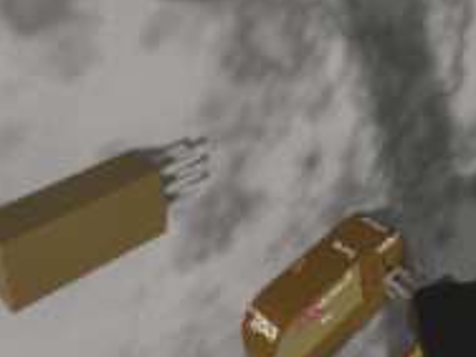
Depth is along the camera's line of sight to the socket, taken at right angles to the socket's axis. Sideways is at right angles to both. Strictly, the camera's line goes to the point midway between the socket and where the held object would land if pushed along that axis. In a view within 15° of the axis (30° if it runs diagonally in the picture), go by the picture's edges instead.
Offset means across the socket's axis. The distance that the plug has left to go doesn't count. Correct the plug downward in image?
Yes
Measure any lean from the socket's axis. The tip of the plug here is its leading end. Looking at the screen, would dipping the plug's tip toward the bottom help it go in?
Yes
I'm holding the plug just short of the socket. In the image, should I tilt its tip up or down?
Down
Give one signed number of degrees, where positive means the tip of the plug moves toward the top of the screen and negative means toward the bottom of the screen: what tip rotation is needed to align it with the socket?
-7.8
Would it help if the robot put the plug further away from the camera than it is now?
No
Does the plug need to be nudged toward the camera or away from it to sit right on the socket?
Toward it
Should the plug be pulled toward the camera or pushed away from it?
pulled
